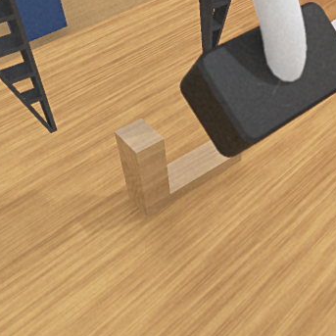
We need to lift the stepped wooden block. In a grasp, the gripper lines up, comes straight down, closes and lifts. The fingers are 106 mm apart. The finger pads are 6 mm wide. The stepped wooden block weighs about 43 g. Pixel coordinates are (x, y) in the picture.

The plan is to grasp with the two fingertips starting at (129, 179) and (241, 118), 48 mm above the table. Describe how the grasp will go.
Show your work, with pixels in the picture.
Way in: clear.
The fingers overlap it by 24 mm from their tips.
Width at the pads: 22 mm
Once gripped, the pads press on it head-on.
Weight: about 43 g
Center of mass: (164, 168), 21 mm horizontally from the middle of where it's gripped
The pads can hold that.
Answer: It's held firmly, and lifts cleanly.
